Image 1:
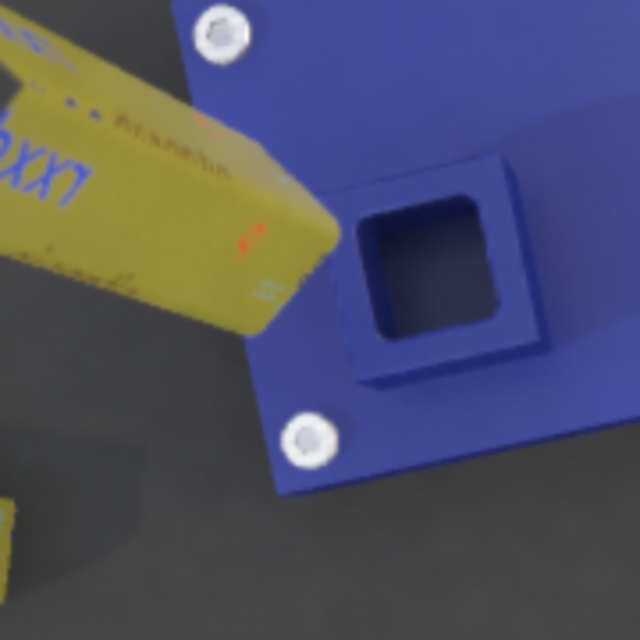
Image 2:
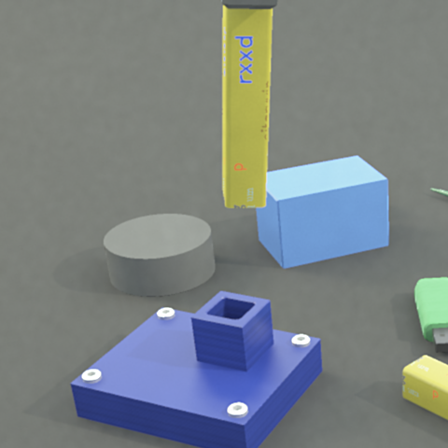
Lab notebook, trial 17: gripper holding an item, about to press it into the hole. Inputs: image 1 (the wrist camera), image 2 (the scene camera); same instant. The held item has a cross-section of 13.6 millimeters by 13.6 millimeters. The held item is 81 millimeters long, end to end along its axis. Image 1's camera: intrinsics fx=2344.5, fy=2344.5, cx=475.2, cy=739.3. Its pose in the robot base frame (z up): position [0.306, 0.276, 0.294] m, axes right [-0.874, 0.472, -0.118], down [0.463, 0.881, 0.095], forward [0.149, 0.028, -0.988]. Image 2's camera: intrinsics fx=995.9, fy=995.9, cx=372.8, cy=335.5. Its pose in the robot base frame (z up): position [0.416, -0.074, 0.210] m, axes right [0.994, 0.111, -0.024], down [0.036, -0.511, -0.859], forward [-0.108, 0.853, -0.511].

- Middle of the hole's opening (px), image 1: (425, 266)
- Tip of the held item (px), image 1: (249, 238)
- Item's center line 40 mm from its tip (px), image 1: (42, 149)
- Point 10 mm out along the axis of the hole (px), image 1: (412, 257)
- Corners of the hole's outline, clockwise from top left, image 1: (351, 218), (474, 190), (500, 315), (378, 342)
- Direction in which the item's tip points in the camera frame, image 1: [0.30, -0.03, 0.95]
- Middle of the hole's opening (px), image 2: (230, 307)
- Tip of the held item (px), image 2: (244, 196)
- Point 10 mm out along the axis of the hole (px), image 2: (228, 283)
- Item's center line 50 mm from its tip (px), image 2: (246, 57)
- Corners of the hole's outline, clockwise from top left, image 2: (204, 313), (223, 296), (256, 302), (238, 320)
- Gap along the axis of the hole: 45 mm
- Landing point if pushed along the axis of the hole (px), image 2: (255, 312)
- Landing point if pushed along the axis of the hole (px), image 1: (336, 285)
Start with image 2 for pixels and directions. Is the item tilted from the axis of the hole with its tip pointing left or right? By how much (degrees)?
Left, 5°
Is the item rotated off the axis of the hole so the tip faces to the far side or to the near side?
Far side
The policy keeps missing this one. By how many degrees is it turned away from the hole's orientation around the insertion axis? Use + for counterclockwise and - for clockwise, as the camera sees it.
34°
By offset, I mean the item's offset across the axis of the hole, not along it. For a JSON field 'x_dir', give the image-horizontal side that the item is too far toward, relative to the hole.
right
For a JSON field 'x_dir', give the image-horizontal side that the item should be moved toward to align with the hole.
left
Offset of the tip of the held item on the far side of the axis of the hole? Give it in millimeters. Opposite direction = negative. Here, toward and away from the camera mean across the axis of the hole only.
-6
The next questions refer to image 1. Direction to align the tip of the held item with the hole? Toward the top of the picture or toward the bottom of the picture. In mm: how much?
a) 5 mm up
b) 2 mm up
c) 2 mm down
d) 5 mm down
b
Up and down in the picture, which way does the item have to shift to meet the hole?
Up
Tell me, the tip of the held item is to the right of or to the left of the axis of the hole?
Left
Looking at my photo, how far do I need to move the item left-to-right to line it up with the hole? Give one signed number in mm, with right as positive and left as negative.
+10 mm
